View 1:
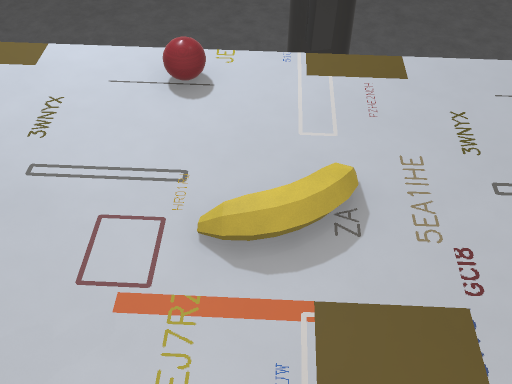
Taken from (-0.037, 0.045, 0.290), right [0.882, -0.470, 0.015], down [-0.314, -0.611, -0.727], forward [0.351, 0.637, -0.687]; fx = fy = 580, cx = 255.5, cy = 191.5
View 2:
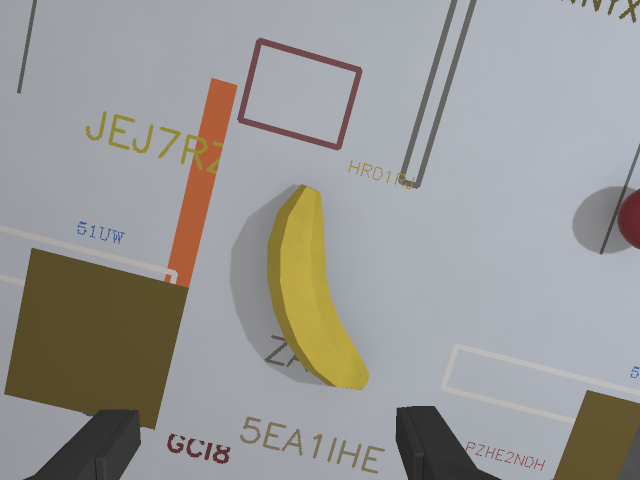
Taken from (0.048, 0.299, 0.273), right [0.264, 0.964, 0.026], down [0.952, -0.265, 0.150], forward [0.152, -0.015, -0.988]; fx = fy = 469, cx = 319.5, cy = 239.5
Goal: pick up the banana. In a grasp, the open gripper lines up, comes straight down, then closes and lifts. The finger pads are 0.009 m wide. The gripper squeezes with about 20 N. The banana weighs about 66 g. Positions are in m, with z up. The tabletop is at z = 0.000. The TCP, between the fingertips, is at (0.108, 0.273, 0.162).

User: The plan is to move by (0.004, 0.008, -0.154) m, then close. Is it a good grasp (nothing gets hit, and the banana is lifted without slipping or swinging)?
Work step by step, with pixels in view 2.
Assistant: Open fingertips: (249, 283) and (361, 283)
Their height above the table: 0.008 m
Way in: clear.
The fingers overlap it by 0.021 m from their tips.
Width at the pads: 0.034 m
Once gripped, the pads press on it about 10° from head-on.
Weight: about 66 g
Center of mass: (310, 300), 0.011 m horizontally from the middle of where it's gripped
The pads can hold that.
Answer: Yes

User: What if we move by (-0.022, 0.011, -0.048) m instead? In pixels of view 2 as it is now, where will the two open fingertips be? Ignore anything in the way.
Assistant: (199, 287) and (385, 286)

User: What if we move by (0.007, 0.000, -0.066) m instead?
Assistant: (205, 350) and (368, 349)
